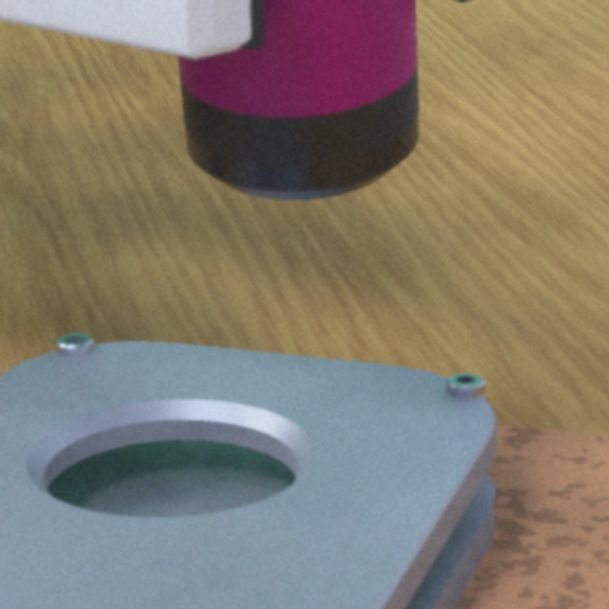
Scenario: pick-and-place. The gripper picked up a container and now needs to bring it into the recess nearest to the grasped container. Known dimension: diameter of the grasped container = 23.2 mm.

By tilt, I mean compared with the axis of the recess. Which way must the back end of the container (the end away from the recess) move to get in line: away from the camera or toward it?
Away from the camera
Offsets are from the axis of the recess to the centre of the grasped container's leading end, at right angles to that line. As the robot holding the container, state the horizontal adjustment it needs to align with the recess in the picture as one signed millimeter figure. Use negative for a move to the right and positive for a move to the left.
+15 mm
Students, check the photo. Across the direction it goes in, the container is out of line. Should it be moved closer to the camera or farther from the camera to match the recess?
Closer
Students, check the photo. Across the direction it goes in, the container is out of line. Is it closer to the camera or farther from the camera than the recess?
Farther
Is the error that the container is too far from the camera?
Yes
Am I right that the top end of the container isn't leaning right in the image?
Yes
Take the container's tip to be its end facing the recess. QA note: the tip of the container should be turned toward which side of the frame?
Left
